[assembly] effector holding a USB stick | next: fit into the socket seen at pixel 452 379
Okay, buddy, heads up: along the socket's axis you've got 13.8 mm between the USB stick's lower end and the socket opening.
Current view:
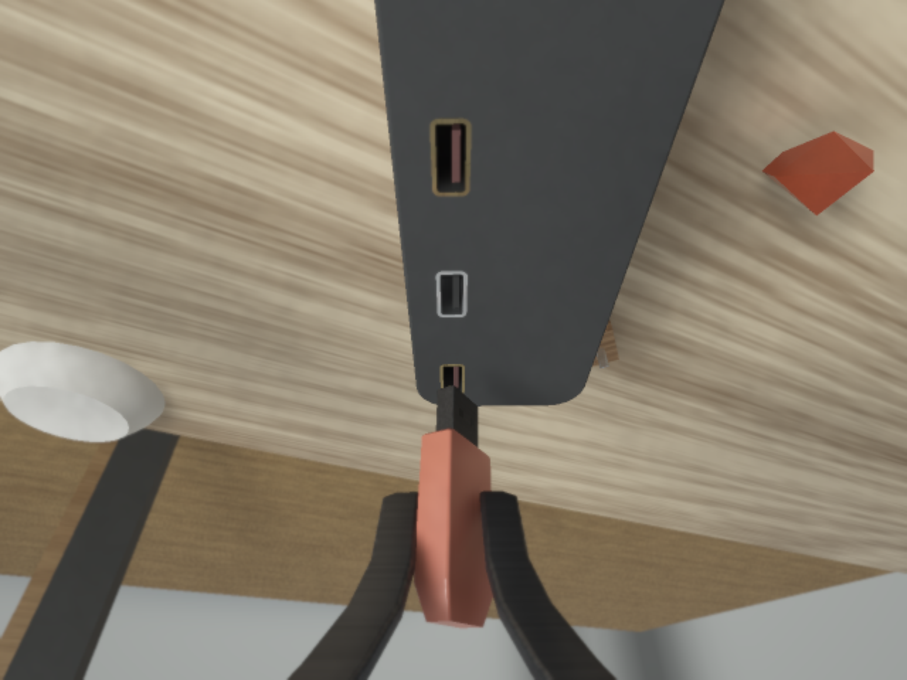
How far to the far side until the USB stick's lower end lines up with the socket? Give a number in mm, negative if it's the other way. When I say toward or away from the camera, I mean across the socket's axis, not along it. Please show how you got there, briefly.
Tip at [458, 397], socket at [452, 379]
Gap along the axis ≈ 13.8 mm
Pushed straight in, it lands at [457, 351]
Its miss has a component of 27.8 px to the near side
Scale that way ≈ 2.27 px/mm
Offset = 27.8 / 2.27 = 12.2 mm
Answer: 12.2
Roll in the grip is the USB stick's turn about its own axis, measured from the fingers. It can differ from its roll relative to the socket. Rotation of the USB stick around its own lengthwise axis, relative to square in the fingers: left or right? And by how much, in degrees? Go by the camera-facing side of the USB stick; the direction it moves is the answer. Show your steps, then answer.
Across its tip, its midline runs from [450, 399] to [466, 395]
Square in the fingers, that would run from [448, 397] to [467, 397]
So it's rolled about 29° left
Answer: 29 degrees left
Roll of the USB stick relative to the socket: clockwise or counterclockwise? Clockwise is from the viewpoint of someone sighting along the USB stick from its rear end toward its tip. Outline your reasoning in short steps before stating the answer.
Across its tip, its midline runs from [450, 399] to [466, 395]
Matched to the socket, that would run from [448, 397] to [467, 397]
So it's rolled about 29° counterclockwise
Answer: counterclockwise
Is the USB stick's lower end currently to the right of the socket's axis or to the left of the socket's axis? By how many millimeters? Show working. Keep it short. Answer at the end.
Tip at [458, 397], socket at [452, 379]
Gap along the axis ≈ 13.8 mm
Pushed straight in, it lands at [457, 351]
Its miss has a component of 5.3 px right
Scale that way ≈ 3.79 px/mm
Offset = 5.3 / 3.79 = 1.4 mm
Answer: 1.4 mm right
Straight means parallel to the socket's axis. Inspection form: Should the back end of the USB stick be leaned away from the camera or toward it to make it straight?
The back end should be leaned 5° toward the camera.
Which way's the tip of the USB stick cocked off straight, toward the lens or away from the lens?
Toward
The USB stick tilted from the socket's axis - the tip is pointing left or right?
right
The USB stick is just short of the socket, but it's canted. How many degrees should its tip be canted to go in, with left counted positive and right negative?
+2°
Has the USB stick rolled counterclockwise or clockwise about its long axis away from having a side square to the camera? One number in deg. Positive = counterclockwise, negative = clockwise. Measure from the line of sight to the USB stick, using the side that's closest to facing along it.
29
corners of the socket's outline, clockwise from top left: [442, 366], [462, 365], [461, 392], [443, 392]
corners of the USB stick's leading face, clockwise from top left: [437, 388], [454, 384], [478, 406], [462, 410]
